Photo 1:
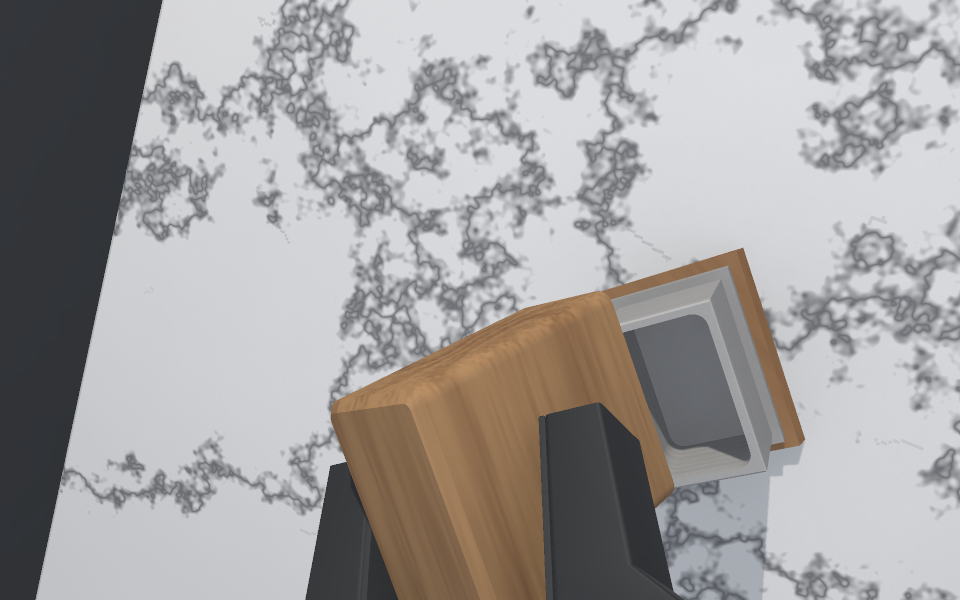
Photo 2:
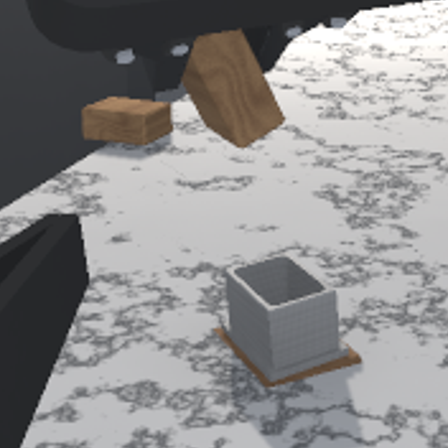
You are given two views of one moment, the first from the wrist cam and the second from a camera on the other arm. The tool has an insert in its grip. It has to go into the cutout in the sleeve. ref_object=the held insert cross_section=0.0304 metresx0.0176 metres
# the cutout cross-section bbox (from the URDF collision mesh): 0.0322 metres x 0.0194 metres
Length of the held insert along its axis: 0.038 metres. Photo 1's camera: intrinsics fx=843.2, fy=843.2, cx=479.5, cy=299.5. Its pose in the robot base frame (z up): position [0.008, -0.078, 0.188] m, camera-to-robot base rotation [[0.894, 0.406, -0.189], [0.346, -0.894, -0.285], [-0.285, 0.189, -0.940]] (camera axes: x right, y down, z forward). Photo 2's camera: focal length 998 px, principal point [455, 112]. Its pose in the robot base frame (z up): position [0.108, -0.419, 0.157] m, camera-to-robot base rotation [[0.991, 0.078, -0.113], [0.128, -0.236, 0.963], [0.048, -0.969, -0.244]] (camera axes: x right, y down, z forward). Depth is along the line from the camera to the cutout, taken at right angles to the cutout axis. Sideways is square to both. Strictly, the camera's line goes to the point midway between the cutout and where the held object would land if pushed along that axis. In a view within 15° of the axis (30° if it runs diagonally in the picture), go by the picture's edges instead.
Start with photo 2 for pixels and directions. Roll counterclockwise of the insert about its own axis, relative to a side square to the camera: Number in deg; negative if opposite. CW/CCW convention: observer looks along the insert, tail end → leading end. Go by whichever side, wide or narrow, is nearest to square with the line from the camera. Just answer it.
13.6
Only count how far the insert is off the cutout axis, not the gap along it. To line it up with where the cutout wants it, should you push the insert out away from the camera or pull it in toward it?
Pull in
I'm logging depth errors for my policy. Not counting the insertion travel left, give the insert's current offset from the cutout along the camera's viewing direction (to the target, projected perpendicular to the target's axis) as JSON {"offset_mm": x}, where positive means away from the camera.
{"offset_mm": 16.0}
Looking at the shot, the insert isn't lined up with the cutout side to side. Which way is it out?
Left
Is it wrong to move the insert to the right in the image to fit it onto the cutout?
No
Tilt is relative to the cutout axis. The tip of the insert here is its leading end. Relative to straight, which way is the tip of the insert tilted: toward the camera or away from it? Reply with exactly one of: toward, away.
away
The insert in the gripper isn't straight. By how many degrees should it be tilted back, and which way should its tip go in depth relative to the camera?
8.1°, tip toward the camera
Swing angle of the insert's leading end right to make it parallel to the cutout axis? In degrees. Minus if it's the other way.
-19.7
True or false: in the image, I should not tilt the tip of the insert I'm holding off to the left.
False
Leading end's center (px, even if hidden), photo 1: [598, 396]
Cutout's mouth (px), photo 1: [680, 399]
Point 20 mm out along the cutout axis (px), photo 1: [663, 436]
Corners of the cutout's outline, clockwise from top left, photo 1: [609, 336], [703, 310], [754, 465], [659, 483]
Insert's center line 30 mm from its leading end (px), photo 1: [458, 490]
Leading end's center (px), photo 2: [246, 125]
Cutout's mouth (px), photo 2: [278, 279]
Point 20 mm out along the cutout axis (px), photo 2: [273, 222]
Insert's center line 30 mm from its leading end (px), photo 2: [204, 45]
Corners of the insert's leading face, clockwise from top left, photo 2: [209, 127], [248, 103], [284, 123], [243, 149]
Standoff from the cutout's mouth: 47.7 mm
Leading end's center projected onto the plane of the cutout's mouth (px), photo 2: [258, 260]
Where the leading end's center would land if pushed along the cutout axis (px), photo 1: [656, 318]
